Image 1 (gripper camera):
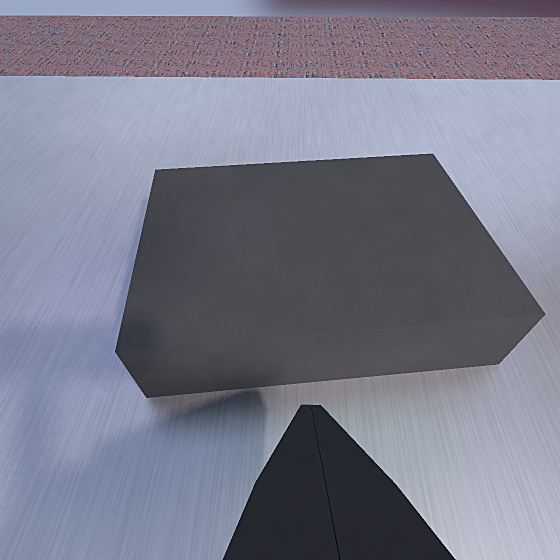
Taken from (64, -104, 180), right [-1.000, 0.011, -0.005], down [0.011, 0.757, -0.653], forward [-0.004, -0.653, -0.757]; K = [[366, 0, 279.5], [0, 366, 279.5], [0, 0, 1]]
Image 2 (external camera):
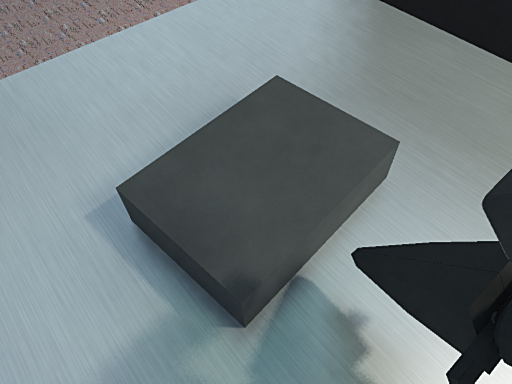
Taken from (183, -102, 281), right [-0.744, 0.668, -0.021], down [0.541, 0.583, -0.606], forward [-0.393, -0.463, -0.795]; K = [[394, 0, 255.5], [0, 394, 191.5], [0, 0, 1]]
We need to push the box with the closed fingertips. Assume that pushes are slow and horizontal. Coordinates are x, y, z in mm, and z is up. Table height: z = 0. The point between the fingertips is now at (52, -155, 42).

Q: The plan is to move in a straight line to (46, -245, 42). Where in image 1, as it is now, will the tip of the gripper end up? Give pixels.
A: (312, 248)

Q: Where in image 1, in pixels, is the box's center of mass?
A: (310, 257)

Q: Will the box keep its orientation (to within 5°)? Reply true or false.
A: true

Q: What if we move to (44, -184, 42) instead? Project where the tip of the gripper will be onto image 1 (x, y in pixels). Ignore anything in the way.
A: (326, 347)
